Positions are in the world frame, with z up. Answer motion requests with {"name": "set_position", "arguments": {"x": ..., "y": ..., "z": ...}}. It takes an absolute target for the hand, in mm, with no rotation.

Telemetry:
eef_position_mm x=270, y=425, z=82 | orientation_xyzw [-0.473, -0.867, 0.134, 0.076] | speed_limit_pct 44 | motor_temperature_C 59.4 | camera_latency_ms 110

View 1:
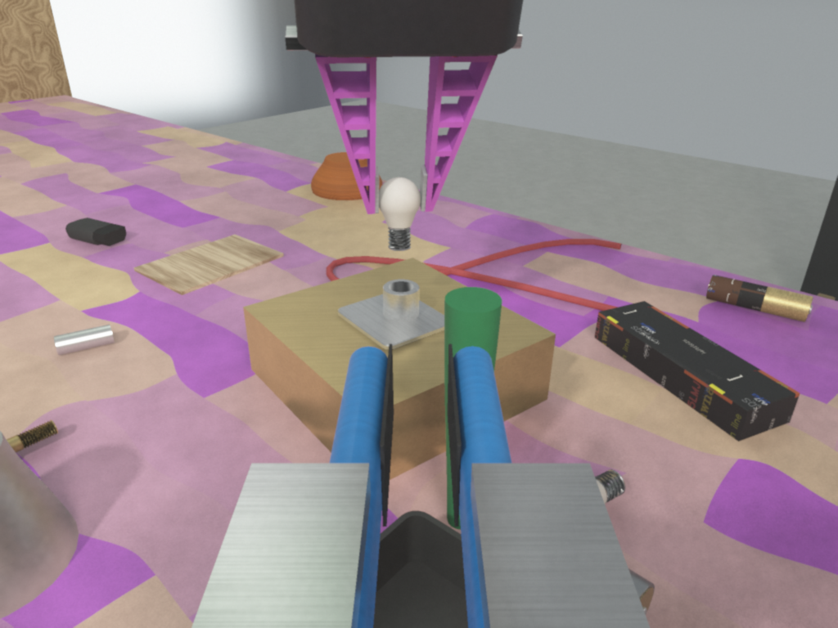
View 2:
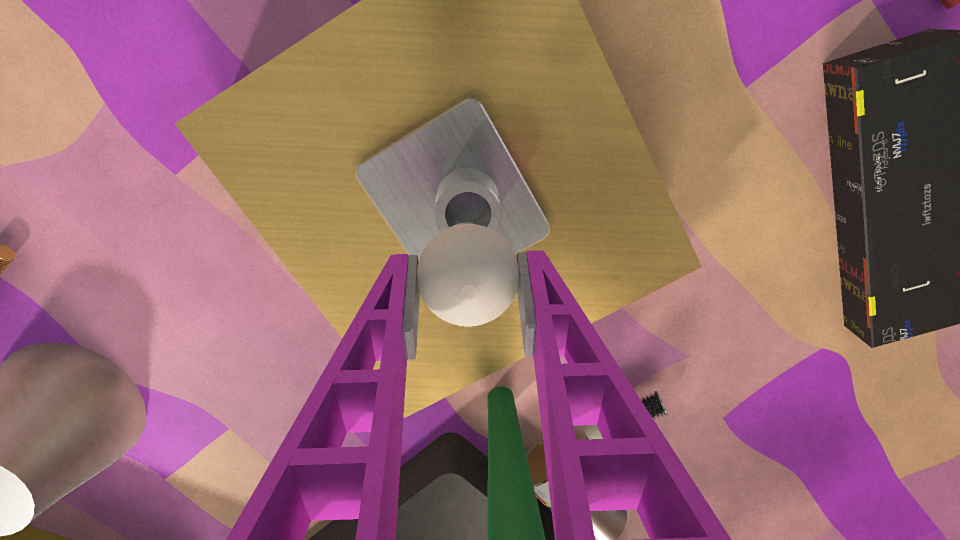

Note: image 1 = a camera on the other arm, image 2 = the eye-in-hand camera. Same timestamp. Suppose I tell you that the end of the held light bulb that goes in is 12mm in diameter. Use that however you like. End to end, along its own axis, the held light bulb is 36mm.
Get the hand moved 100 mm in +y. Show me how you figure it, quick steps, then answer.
Now at x=270, y=425, z=82
Move by x=0, y=100, z=0
x: 270 + 0 = 270
y: 425 + 100 = 525
z: 82 + 0 = 82
=> {"name": "set_position", "arguments": {"x": 270, "y": 525, "z": 82}}
